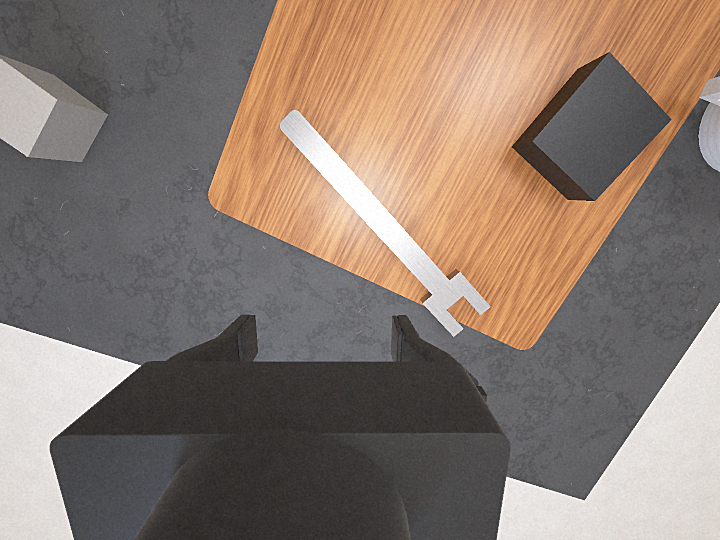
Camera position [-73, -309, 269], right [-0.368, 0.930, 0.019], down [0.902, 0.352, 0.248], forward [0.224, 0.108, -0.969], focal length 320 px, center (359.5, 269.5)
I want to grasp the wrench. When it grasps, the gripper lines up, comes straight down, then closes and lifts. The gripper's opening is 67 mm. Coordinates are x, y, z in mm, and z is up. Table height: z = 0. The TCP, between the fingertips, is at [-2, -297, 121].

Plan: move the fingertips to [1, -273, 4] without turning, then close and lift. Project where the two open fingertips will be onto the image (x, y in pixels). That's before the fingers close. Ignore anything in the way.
[322, 286] and [400, 286]

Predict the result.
The fingers miss it, and close on air.
